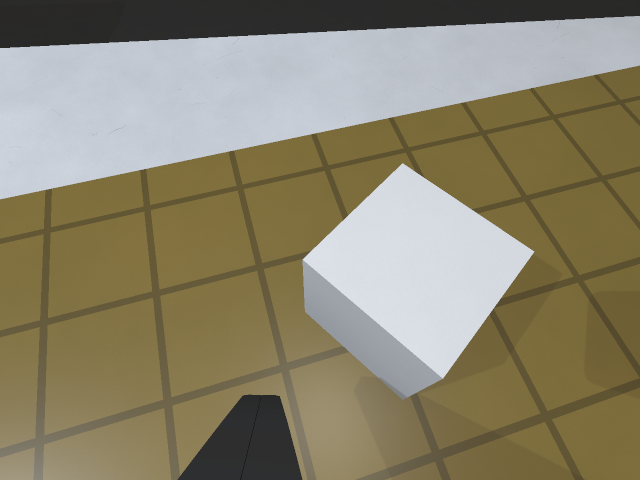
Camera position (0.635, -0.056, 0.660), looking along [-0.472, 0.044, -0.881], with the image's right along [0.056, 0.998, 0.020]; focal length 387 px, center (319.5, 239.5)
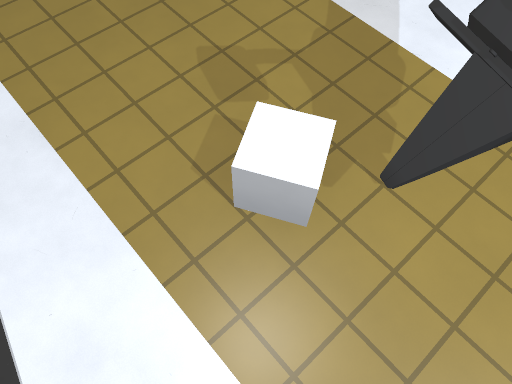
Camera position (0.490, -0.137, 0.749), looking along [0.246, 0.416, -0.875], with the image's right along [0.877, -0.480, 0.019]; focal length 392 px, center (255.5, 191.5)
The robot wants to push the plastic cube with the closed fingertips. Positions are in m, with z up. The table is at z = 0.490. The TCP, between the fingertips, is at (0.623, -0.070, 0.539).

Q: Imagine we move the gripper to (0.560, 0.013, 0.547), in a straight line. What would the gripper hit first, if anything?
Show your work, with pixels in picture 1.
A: Path of the gripper's tip: (262, 401) to (497, 195)
Height above the table: 0.049 m to 0.057 m
After 0.036 m, a finger hits the plastic cube at (370, 315).
Answer: The plastic cube

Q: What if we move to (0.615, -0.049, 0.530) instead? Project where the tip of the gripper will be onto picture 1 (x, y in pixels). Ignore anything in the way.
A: (330, 374)

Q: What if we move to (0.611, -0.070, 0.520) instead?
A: (268, 371)

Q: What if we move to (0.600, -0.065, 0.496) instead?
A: (286, 353)

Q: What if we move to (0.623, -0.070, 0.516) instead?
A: (269, 408)
